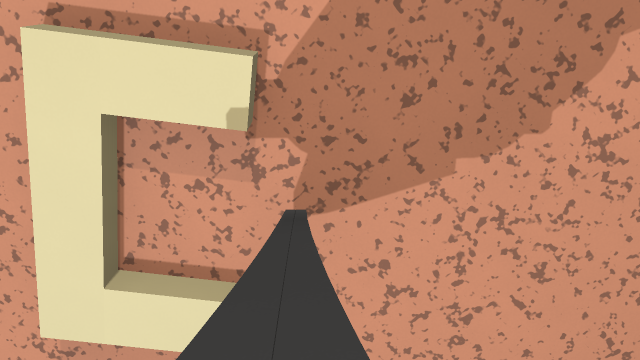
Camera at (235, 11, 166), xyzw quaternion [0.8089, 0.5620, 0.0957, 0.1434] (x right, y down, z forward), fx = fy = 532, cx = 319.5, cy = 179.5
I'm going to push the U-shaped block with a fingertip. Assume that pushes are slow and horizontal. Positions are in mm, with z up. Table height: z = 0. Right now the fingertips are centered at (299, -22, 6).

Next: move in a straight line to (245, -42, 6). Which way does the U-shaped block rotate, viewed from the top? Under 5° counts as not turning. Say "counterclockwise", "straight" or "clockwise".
counterclockwise

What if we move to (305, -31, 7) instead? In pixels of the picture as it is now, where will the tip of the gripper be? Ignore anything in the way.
(277, 246)

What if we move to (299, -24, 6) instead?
(290, 220)

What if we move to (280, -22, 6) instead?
(275, 167)

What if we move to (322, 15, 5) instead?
(424, 242)

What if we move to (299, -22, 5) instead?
(295, 217)
